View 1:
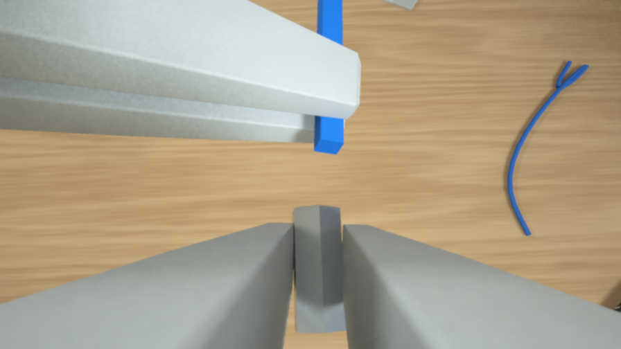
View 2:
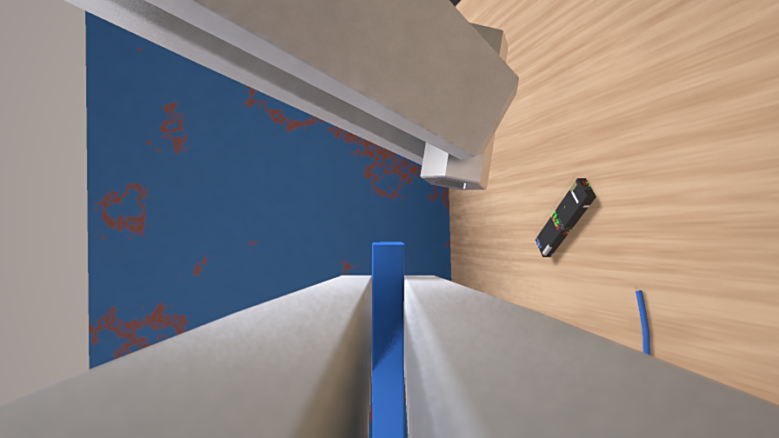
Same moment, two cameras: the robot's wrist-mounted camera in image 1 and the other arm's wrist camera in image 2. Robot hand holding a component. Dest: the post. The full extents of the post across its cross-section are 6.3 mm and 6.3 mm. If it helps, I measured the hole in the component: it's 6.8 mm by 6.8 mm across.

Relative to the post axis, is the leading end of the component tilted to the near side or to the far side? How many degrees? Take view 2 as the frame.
Near side, 7 deg

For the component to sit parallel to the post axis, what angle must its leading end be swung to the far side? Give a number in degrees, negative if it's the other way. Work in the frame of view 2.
7

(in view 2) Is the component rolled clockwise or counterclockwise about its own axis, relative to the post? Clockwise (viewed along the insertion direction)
Counterclockwise

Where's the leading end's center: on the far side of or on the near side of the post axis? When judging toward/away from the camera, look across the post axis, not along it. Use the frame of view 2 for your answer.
Far side

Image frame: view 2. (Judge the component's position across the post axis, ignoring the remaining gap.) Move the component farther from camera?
No

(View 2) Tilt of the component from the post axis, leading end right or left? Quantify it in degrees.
Left, 9 deg

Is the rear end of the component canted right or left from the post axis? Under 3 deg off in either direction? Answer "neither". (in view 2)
Right

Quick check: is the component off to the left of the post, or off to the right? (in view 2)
It's off to the right.

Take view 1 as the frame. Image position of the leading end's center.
[315, 209]

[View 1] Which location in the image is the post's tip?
[328, 147]

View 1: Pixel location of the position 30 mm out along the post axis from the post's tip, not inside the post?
[327, 263]

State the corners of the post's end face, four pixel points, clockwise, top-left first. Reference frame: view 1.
[320, 139], [344, 143], [336, 154], [313, 151]

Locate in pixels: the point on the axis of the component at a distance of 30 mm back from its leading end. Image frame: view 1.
[320, 326]

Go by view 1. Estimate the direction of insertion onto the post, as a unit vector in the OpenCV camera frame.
[0.03, -0.90, 0.44]

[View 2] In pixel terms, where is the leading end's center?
[453, 184]

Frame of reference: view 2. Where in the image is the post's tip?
[388, 243]

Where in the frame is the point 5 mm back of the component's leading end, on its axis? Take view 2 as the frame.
[457, 160]

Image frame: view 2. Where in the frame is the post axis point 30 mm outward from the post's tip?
[387, 95]

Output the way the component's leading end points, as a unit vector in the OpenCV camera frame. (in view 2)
[-0.16, 0.98, -0.07]

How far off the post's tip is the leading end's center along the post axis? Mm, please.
12.1 mm

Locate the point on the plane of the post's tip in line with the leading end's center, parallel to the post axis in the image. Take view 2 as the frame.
[453, 243]

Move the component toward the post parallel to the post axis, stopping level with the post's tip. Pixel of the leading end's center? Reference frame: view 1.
[316, 170]

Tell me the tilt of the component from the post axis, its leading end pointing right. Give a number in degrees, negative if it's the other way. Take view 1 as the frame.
-3

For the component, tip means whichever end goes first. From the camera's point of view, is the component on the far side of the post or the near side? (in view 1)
The far side
